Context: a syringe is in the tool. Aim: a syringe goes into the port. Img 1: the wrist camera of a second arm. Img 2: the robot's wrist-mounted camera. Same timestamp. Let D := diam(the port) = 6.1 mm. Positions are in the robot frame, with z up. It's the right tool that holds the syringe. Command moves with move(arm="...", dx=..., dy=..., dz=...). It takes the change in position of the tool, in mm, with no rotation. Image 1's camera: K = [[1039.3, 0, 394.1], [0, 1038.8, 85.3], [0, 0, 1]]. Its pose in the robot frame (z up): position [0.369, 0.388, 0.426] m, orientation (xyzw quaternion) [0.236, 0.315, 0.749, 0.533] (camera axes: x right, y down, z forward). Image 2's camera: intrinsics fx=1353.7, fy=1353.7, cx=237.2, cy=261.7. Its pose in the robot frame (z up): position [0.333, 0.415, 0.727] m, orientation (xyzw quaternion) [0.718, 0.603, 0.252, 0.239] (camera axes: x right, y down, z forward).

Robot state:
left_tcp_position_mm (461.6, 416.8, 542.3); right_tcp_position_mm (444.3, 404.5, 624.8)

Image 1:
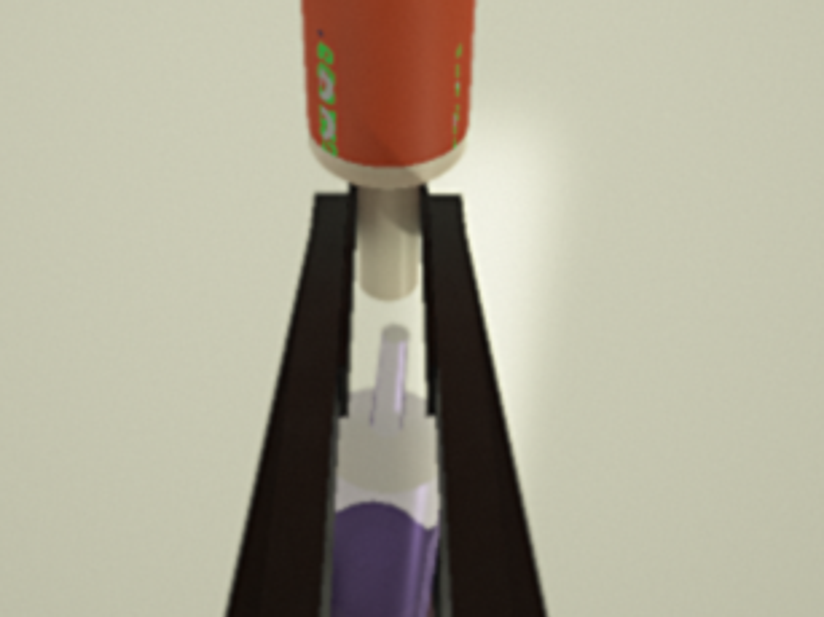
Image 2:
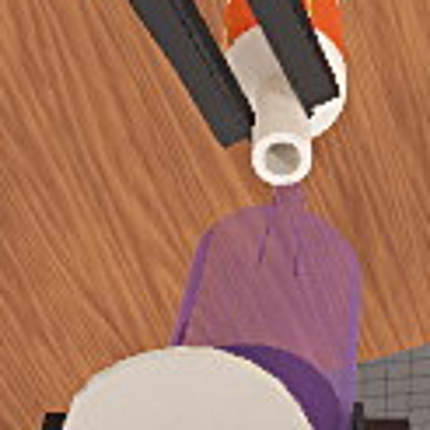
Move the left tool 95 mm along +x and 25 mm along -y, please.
move(arm="left", dx=95.0, dy=-25.0, dz=0.0)

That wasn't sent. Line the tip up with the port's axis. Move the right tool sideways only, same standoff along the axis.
move(arm="right", dx=0.2, dy=-1.2, dz=-0.1)
